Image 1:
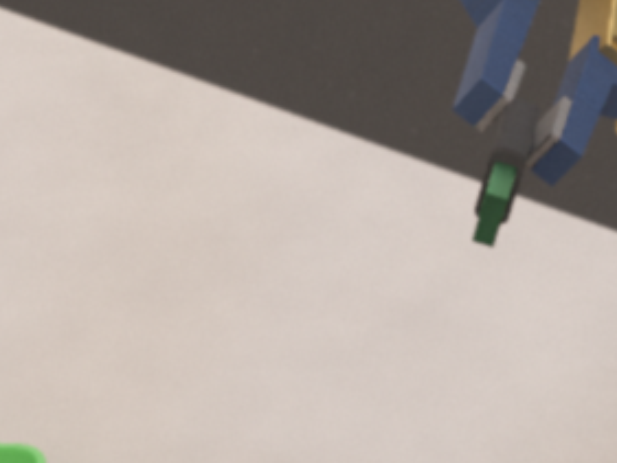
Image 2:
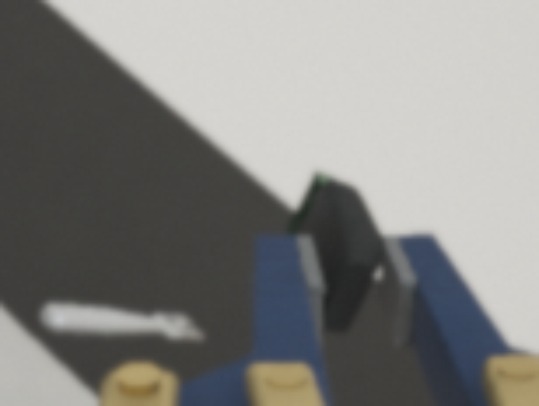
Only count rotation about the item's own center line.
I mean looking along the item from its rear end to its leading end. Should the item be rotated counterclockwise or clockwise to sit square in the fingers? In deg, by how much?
23° counterclockwise
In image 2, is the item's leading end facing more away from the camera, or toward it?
away
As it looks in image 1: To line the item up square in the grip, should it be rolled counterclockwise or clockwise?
clockwise
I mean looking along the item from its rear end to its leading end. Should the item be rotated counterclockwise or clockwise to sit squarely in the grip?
counterclockwise
